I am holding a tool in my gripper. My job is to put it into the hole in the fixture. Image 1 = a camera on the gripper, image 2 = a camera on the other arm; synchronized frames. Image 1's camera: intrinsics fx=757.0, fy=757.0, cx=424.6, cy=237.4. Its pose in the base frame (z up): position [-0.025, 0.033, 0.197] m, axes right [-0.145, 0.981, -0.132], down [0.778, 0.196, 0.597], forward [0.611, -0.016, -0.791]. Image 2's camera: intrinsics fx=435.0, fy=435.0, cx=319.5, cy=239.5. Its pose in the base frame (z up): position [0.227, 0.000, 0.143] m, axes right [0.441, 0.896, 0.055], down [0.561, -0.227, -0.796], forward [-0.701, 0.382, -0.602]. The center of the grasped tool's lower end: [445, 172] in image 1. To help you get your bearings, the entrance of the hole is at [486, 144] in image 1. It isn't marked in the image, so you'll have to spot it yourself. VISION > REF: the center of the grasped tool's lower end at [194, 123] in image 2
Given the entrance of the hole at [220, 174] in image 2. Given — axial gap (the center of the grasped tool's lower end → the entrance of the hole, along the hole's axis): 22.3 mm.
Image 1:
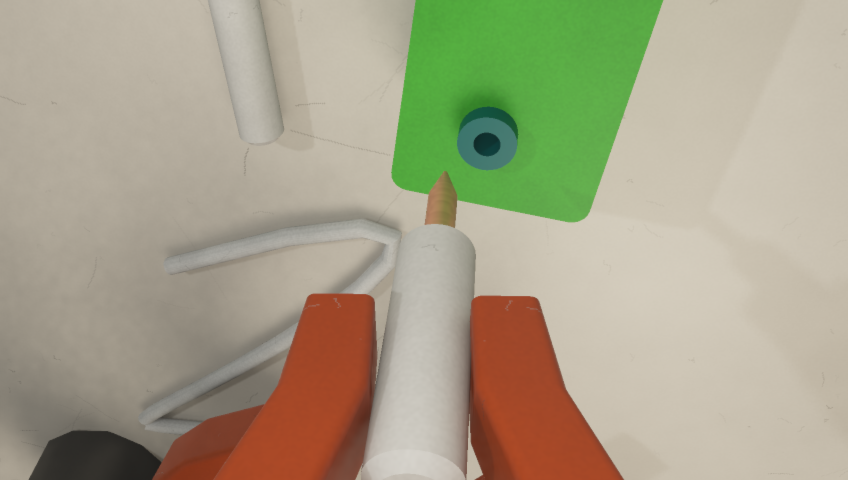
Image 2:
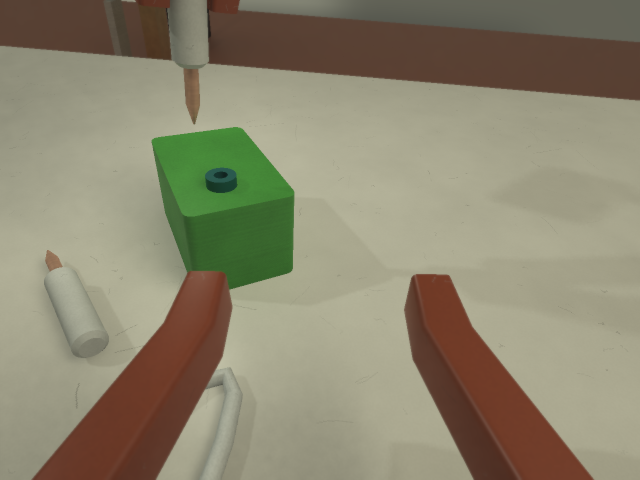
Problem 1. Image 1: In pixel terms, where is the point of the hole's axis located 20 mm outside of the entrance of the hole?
[480, 194]
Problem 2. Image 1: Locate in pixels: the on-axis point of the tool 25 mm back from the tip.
[436, 254]
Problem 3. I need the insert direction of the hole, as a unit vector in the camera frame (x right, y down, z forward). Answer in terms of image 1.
[0.13, -0.60, 0.79]
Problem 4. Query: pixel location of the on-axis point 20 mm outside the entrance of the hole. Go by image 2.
[216, 131]
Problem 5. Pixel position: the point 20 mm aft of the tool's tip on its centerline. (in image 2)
[191, 73]
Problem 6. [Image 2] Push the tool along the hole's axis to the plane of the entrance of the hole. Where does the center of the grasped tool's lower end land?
[200, 172]
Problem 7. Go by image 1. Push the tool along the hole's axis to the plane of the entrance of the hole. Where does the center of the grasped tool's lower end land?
[456, 118]
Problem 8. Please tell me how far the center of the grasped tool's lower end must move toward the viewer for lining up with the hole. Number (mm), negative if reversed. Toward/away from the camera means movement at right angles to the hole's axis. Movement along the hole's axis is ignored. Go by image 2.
3.1
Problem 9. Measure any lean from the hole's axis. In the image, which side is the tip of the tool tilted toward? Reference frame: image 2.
Left
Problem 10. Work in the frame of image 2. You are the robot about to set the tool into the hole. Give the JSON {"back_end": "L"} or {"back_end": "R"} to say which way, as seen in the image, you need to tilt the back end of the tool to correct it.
{"back_end": "L"}
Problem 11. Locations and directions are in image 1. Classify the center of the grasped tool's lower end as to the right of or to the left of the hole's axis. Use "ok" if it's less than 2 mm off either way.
Left
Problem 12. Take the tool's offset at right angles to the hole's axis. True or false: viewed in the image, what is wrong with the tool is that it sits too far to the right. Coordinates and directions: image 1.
False
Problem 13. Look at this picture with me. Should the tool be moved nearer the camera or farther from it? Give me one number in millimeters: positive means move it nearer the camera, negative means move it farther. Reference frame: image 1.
-5.1 mm
